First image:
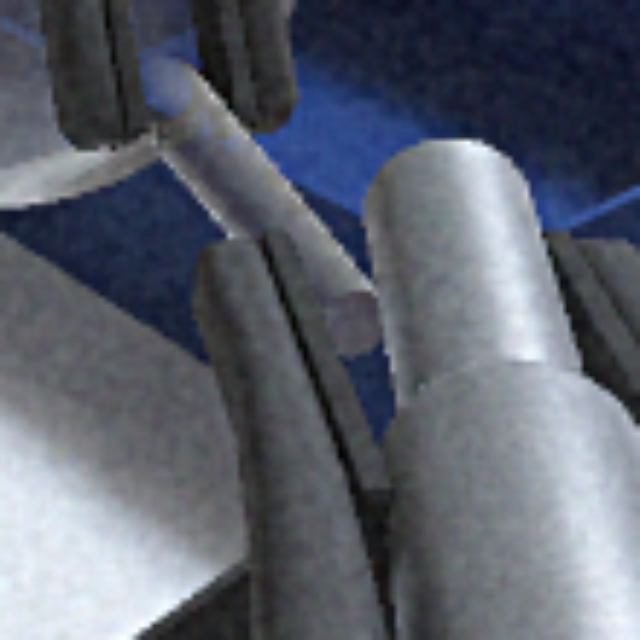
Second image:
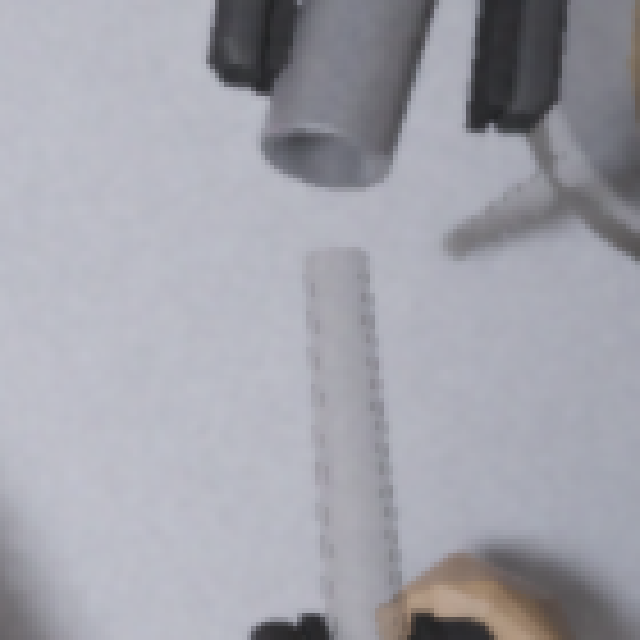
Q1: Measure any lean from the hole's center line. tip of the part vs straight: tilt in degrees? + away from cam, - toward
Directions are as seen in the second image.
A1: -4°

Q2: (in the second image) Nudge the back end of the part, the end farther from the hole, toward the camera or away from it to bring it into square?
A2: Toward the camera

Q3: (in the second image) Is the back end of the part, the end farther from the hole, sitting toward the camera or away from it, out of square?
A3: Away from it

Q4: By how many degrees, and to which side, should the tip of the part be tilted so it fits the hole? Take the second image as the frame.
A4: 19° to the right

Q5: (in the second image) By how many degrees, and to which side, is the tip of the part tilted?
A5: 19° to the left

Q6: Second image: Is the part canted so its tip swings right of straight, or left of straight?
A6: Left

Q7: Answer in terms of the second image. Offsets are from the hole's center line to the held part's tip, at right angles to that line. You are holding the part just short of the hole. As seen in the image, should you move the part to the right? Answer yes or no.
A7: No

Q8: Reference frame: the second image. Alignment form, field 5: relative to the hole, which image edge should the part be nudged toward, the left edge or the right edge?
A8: Left edge

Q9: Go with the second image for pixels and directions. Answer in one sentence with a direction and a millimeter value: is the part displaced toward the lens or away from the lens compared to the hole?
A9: It is displaced 12.8 mm away from the lens.
